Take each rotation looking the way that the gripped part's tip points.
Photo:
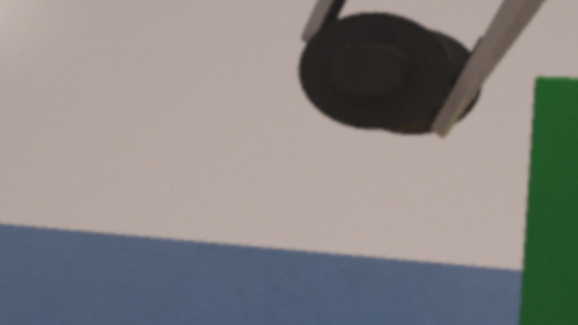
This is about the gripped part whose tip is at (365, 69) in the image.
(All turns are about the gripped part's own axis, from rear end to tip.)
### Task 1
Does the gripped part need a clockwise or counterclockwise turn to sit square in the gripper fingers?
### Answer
counterclockwise
